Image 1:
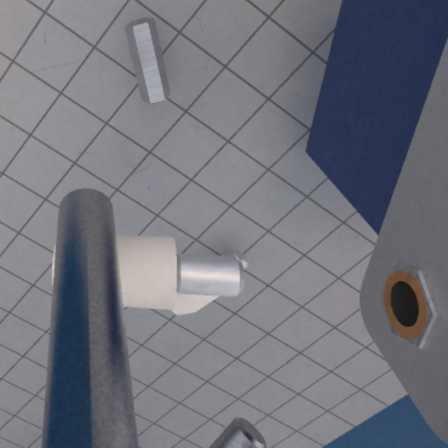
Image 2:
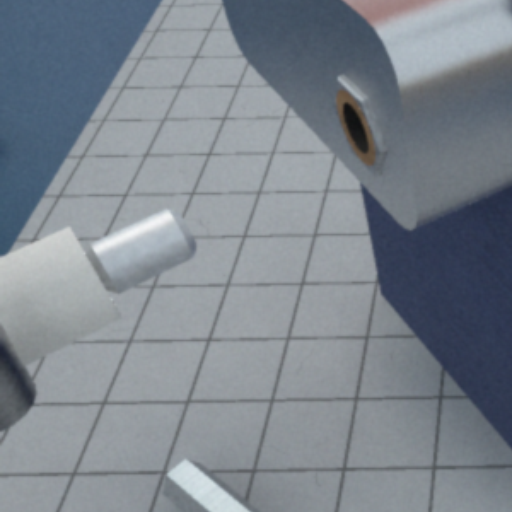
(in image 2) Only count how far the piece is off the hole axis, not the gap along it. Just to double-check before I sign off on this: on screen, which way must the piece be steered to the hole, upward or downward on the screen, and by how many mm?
Upward, 5.2 mm
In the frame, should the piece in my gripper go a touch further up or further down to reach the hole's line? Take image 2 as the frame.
up
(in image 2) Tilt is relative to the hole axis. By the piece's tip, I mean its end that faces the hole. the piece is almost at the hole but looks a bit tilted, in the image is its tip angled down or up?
its tip is angled up.
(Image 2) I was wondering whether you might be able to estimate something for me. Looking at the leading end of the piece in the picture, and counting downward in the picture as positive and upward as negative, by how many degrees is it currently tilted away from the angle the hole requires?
-4°
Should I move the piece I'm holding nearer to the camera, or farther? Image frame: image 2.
I should move it nearer.
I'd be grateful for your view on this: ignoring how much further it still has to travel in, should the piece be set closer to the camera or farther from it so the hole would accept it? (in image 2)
closer
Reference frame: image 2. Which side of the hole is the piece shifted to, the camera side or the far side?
The far side, 3.9 mm.
